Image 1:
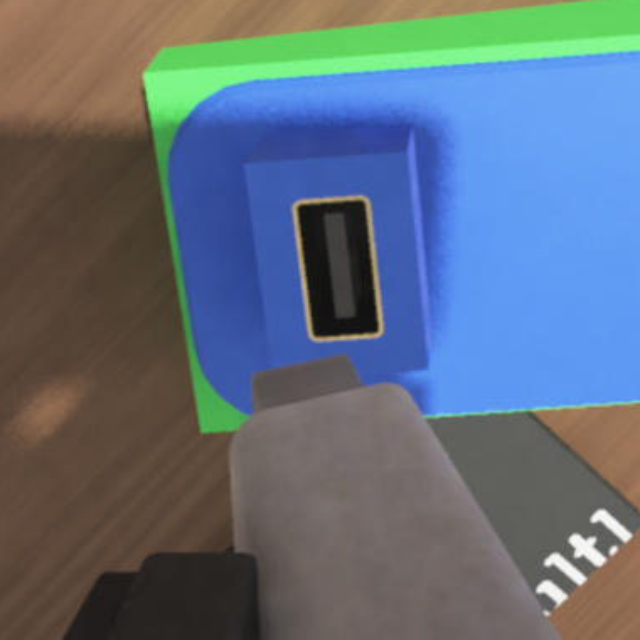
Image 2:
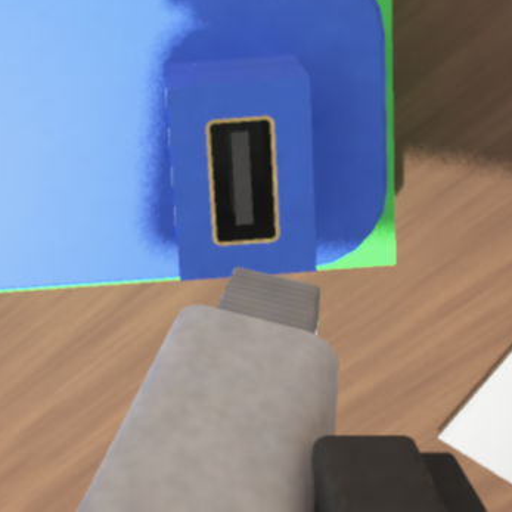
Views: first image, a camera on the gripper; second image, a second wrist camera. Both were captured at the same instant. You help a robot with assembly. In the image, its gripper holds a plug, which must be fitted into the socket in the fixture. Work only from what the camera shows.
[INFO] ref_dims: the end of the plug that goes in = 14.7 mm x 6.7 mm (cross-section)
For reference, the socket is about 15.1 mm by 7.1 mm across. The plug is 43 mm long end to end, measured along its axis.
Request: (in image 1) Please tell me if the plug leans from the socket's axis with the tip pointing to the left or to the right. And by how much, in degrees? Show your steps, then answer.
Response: Tip at [304, 459]
10 mm back along its center line: [339, 560]
If it were straight, that would be at [274, 579]
The difference has a component of 58.9 px to the right
At about 17.04 px/mm, that's 58.9 / 17.04 = 3.5 mm
Its tail end leans asin(3.5 / 10) = 20° that way, so its tip points to the left
Answer: Left, 20°

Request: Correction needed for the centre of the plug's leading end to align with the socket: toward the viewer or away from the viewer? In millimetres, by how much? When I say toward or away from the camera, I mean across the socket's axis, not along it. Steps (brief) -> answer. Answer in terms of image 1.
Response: Image 1: tip at [304, 459], socket at [338, 269]
Image 2: tip at [273, 354], socket at [243, 181]
Let g be the gap along the axis, d the offset away from image 1's camera, and s the offset to the right in image 1
s ≈ 1.3 mm
In image 1 it looks 12.8 mm out along the axis: 0.48 g + 0.88 d - 0.01 s = 12.8
In image 2 it looks 13.3 mm out along the axis: 0.45 g - 0.75 d - 0.48 s = 13.3
Solving: g = 28.9 mm, d = -1.2 mm
Answer: Away, 1.2 mm

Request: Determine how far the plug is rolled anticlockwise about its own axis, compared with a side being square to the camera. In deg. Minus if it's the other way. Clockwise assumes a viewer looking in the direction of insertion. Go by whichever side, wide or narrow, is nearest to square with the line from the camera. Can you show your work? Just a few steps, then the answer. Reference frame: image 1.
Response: Across its tip, its midline runs from [255, 471] to [350, 447]
Square to the camera, that would run from [257, 482] to [348, 436]
So it's rolled about 15° clockwise
Answer: -15

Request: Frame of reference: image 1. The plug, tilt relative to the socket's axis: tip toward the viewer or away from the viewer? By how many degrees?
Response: Away, 10°

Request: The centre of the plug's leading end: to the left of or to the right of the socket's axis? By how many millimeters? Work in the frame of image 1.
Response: Right, 1.3 mm

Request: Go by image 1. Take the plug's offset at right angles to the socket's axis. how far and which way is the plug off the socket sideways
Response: 1.3 mm right

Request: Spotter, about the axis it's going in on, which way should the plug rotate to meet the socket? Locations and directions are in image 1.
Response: Counterclockwise

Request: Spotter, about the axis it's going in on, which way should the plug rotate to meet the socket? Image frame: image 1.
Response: Counterclockwise

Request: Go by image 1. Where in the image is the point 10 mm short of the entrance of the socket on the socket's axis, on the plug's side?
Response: [324, 322]

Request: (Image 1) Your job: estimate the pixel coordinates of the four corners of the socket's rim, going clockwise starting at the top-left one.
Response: [296, 204], [365, 199], [379, 333], [312, 338]

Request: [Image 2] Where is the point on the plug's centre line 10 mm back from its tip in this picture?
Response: [242, 455]

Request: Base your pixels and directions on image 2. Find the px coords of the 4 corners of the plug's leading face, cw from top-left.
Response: [234, 264], [321, 284], [312, 443], [231, 418]

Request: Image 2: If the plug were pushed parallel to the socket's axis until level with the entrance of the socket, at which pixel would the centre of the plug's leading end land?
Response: [230, 187]

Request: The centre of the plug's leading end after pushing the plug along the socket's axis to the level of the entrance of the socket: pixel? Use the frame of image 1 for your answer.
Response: [353, 263]
